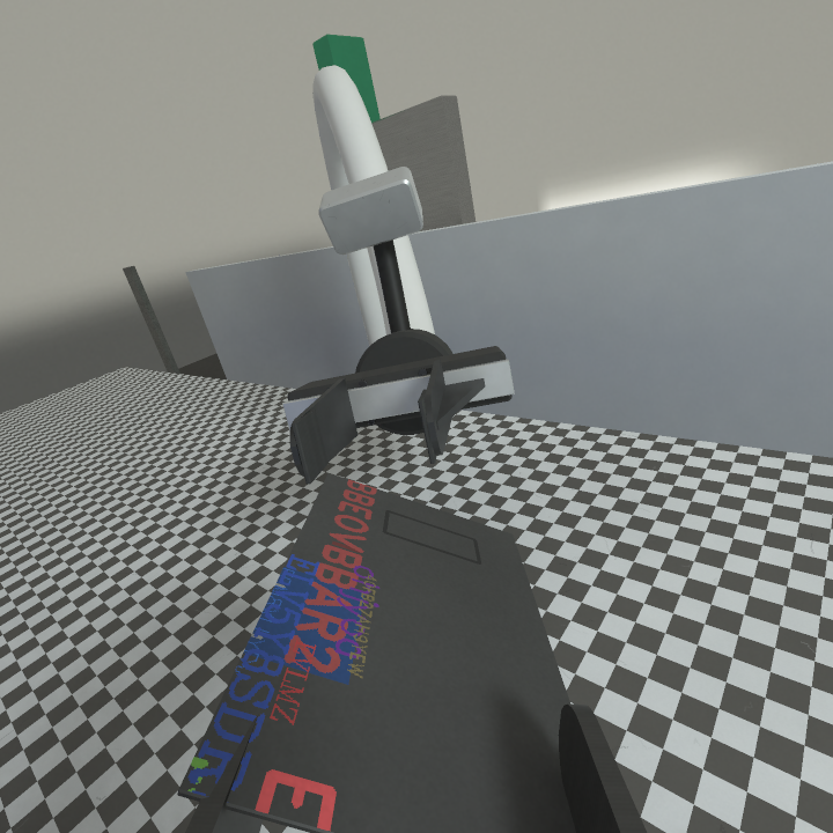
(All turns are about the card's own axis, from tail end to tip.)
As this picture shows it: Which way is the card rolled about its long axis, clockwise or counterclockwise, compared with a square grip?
clockwise
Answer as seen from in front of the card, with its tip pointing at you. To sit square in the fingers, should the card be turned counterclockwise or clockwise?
clockwise
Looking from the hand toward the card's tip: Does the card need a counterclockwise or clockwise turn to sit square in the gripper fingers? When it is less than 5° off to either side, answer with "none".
counterclockwise
